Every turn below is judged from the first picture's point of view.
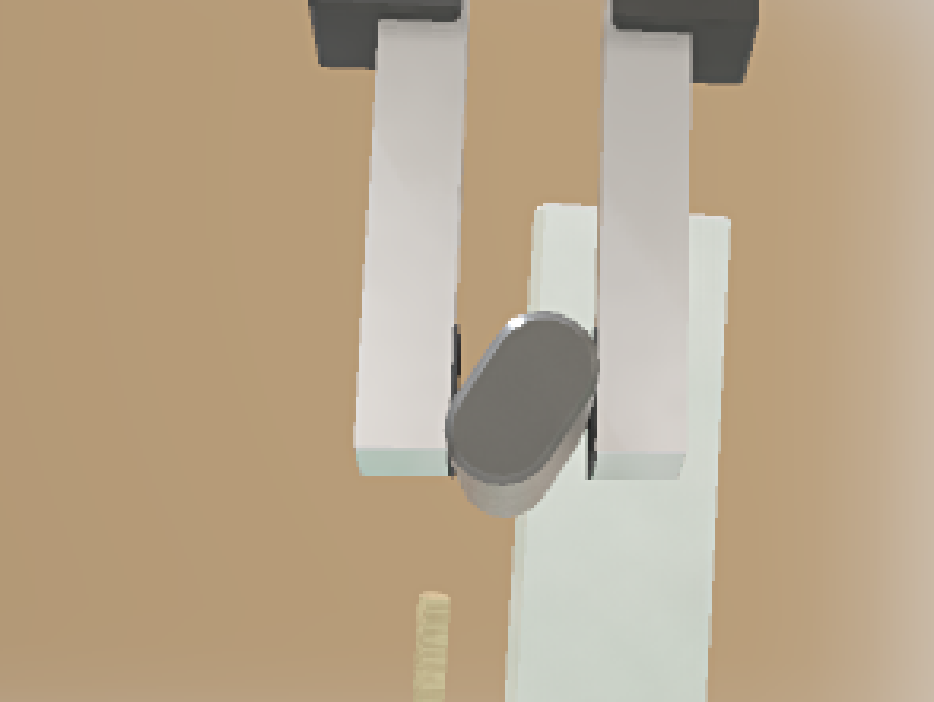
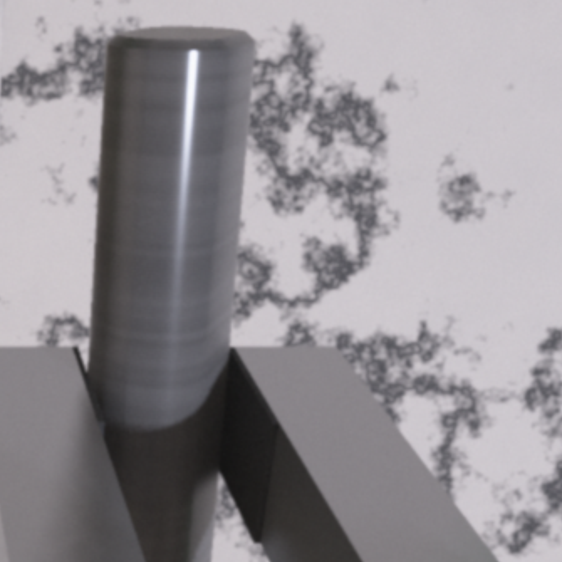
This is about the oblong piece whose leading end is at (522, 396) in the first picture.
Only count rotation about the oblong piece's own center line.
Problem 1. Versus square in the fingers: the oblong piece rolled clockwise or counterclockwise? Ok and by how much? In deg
Clockwise, 32°

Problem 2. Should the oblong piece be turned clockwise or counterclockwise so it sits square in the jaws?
Counterclockwise

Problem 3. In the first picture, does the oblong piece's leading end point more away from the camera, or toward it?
Toward
